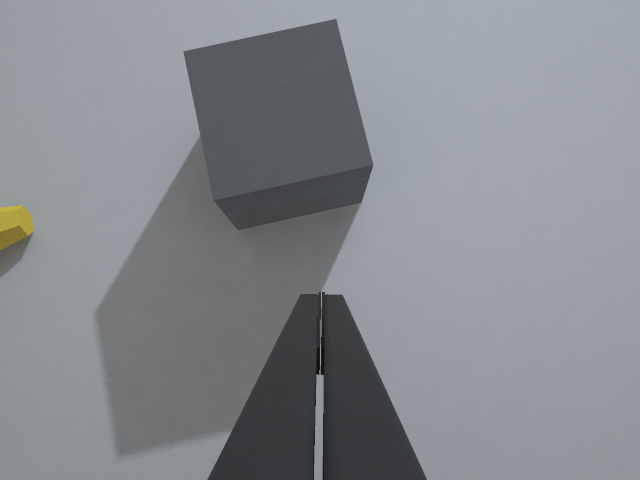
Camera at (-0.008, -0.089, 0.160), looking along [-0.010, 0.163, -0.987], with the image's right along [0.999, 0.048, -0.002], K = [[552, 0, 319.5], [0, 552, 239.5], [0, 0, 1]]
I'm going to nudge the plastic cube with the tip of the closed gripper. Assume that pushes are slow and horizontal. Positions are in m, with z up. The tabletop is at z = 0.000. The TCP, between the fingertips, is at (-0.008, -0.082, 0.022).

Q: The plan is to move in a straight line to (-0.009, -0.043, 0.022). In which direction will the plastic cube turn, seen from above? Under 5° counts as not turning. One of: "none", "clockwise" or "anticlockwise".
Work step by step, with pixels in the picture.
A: The push goes from (321, 304) to (324, 150).
In the picture, it goes mostly up.
The center of mass is at (282, 135). Projected to the push's height, it's at (281, 130).
The push's line passes right of the center of mass.
Pushing up, right of the center of mass, turns it counterclockwise.
Answer: anticlockwise

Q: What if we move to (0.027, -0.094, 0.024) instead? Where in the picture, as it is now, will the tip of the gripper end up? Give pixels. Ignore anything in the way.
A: (462, 357)
